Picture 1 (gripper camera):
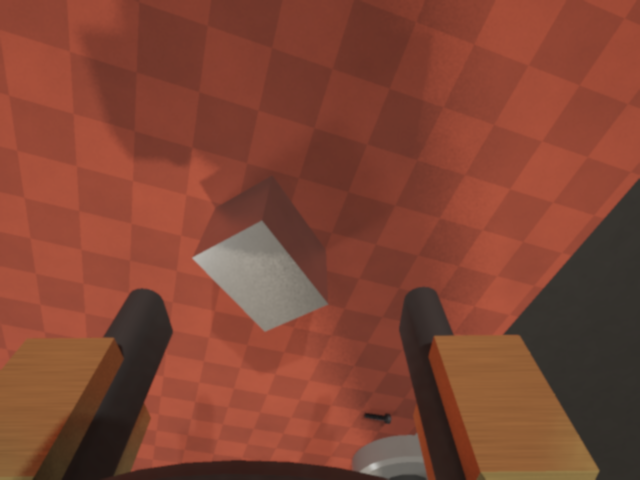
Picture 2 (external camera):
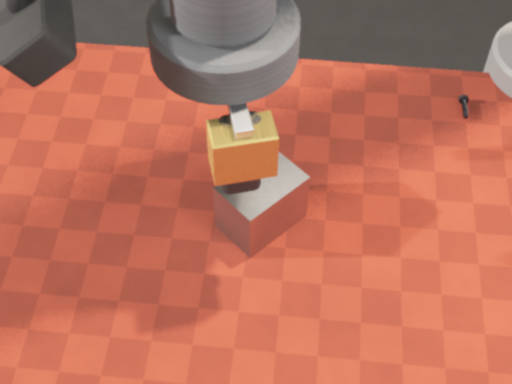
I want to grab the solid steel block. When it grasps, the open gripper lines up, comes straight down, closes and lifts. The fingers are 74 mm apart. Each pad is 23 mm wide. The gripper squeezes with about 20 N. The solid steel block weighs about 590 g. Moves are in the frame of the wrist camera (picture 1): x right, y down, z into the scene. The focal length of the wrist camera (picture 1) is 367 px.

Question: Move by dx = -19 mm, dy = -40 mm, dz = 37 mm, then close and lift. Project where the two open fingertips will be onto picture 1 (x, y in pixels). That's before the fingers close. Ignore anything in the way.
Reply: [159, 201] and [336, 200]

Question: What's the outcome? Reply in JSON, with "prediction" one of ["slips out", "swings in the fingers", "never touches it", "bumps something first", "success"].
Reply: {"prediction": "slips out"}
